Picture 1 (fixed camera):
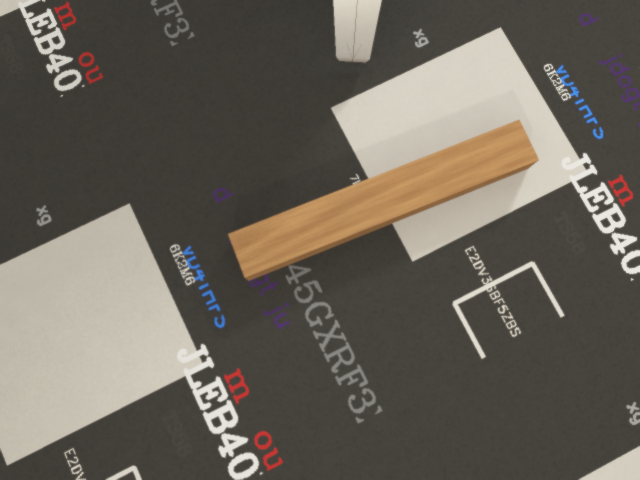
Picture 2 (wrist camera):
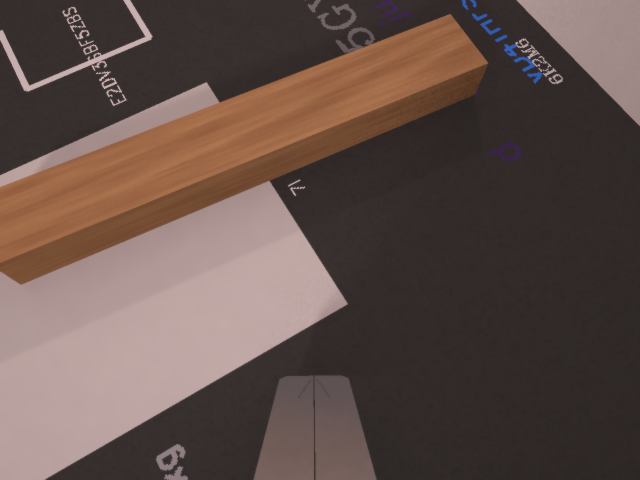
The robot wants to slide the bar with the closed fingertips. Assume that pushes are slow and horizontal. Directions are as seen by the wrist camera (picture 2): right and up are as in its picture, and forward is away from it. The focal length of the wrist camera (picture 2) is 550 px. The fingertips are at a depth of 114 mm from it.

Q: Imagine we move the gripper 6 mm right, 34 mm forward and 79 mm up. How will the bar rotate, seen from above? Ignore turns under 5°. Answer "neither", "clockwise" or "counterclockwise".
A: counterclockwise

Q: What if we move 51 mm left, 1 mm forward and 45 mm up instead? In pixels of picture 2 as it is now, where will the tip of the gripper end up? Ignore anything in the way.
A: (71, 167)
